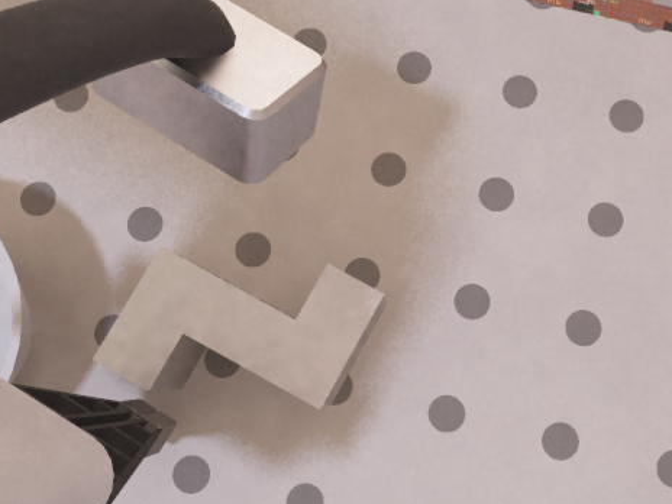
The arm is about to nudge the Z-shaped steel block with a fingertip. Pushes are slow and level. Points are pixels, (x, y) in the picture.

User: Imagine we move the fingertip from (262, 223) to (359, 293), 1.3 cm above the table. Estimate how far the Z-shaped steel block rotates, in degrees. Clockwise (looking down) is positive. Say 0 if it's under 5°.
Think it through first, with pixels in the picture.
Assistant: In the picture, it goes mostly right.
The center of mass is at (251, 329).
The push's line passes above the center of mass.
Pushing right, above the center of mass, turns it clockwise.
Answer: 22
